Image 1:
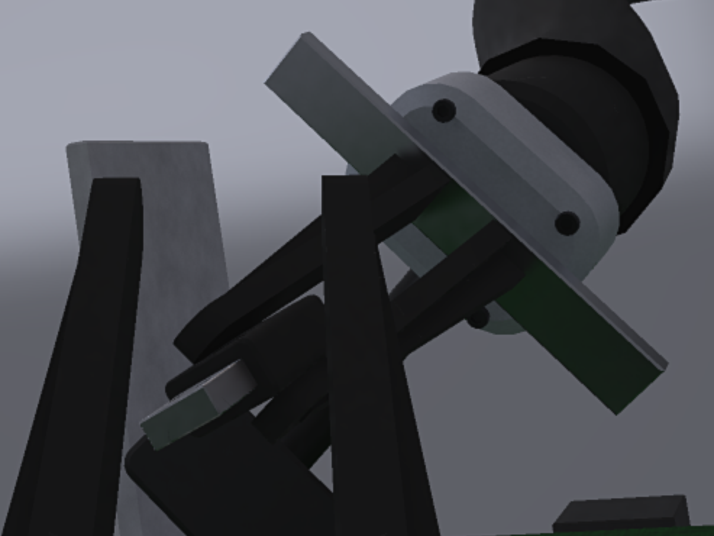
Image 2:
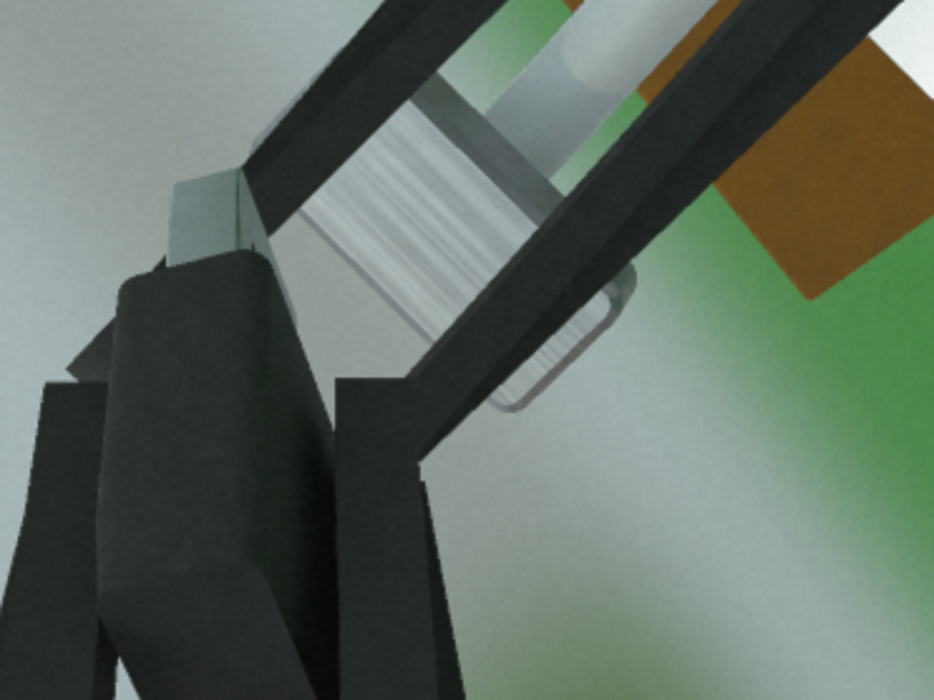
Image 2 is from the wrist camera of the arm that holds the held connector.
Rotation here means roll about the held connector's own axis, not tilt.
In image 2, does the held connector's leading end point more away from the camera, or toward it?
away
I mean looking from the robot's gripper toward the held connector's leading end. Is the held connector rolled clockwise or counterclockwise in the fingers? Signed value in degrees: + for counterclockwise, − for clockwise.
+16
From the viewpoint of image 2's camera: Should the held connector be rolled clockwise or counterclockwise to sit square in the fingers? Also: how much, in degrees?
clockwise, 16°
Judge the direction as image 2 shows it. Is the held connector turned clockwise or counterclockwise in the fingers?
counterclockwise
